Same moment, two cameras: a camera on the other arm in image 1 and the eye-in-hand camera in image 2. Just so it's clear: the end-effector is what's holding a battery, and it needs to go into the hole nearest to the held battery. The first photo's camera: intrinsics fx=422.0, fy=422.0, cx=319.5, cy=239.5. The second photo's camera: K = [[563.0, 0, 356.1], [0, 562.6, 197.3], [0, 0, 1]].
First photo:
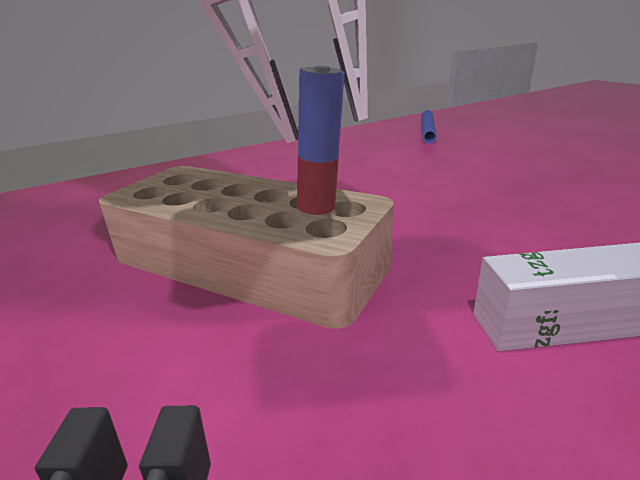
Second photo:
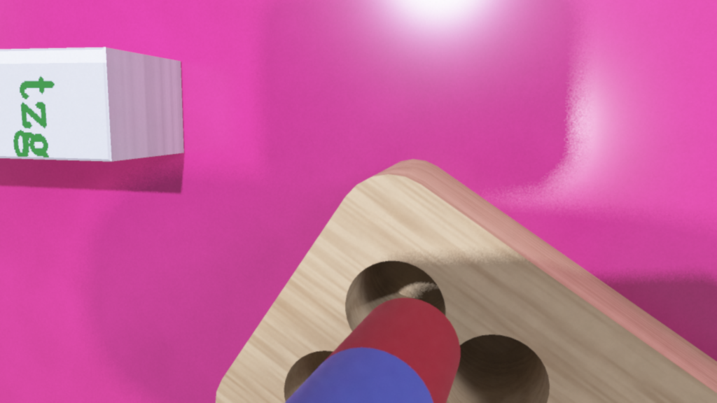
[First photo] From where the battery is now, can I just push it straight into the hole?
Not yet. Swing the battery's back end 5° left, pivoting on its tip. Move the battery 5.1 mm right and 3.1 mm towards the camera. Then guide it straight in.
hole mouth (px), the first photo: (326, 227)
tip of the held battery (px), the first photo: (315, 206)
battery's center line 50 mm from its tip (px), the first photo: (320, 113)
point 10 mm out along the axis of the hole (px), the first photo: (325, 211)
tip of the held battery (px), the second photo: (408, 347)
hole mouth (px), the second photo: (394, 310)
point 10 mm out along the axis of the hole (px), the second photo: (387, 325)
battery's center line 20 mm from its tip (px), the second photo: (383, 388)
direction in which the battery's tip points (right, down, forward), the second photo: [0.30, -0.10, 0.95]
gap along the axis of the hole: 11.7 mm
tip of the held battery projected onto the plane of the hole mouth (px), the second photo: (415, 326)
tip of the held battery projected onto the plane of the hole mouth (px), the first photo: (316, 225)
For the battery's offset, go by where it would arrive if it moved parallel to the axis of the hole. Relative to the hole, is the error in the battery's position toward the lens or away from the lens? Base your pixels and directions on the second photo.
Away from the lens
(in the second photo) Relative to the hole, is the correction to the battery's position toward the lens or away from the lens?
Toward the lens
